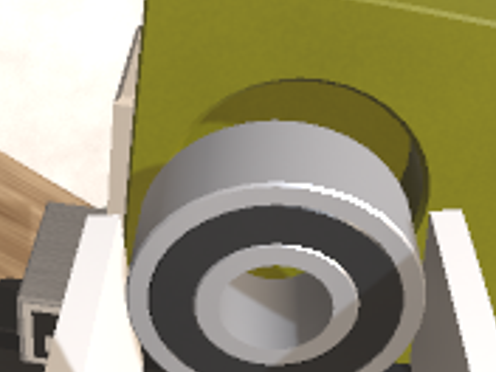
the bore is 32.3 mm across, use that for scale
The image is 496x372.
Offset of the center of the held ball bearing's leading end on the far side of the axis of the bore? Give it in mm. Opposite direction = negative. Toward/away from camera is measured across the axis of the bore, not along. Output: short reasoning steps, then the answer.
Leading end at (275, 239), bore at (297, 197)
Gap along the axis ≈ 10.8 mm
Pushed straight in, it lands at (274, 187)
Its miss has a component of 10.9 px towards the camera
Scale that way ≈ 6.49 px/mm
Offset = 10.9 / 6.49 = 1.7 mm
Answer: -1.7
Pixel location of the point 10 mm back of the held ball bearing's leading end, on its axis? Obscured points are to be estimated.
(275, 297)
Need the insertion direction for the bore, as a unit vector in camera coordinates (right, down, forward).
[0.01, -0.60, 0.80]
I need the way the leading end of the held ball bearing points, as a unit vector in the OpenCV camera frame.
[0.01, -0.60, 0.80]
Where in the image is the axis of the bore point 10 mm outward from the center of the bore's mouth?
(300, 246)
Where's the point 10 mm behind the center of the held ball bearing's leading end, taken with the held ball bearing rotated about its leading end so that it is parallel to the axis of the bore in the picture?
(275, 297)
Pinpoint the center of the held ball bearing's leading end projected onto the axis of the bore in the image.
(300, 250)
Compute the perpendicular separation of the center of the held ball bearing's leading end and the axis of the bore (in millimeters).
3.4 mm
